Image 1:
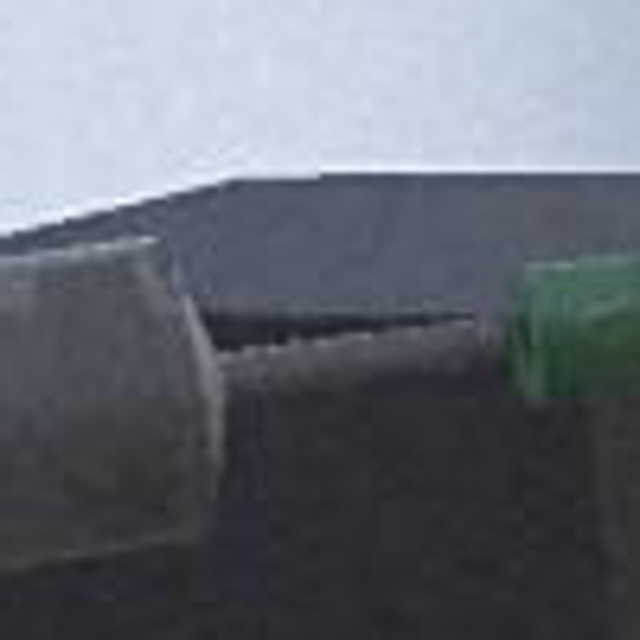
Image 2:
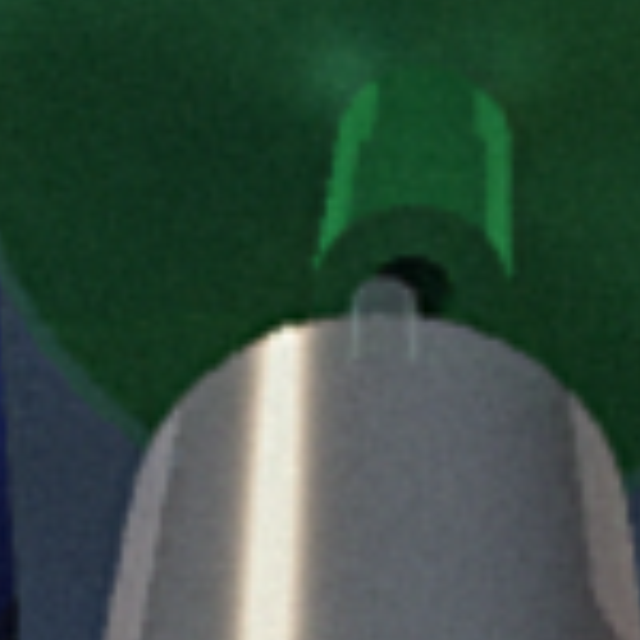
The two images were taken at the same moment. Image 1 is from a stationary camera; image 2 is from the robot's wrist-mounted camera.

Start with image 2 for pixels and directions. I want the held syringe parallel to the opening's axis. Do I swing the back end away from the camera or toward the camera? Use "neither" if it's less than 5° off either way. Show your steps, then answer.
If it were straight, the held syringe would be seen about 24° from end-on
It's seen about 25° from end-on
Its back end leans 25 - 24 = 1° away from the camera, so its tip points toward the camera
Answer: neither
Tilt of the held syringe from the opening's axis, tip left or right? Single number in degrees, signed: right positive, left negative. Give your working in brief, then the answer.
Tip at [384, 304]
20 mm back along its center line: [380, 496]
If it were straight, that would be at [365, 486]
The difference has a component of 15.8 px right
At about 22.6 px/mm, that's 15.8 / 22.6 = 0.7 mm
Its back end leans asin(0.7 / 20) = 2° that way, so its tip points left
Answer: -2
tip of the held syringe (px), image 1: [501, 337]
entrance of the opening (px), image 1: [525, 338]
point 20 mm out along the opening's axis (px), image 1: [254, 372]
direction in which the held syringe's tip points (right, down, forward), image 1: [0.92, -0.21, 0.32]
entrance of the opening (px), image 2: [411, 294]
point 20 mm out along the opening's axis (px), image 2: [397, 472]
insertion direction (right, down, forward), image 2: [-0.03, -0.29, 0.96]
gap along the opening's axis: 1.5 mm
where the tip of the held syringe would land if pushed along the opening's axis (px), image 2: [385, 293]
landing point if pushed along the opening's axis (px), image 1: [521, 334]
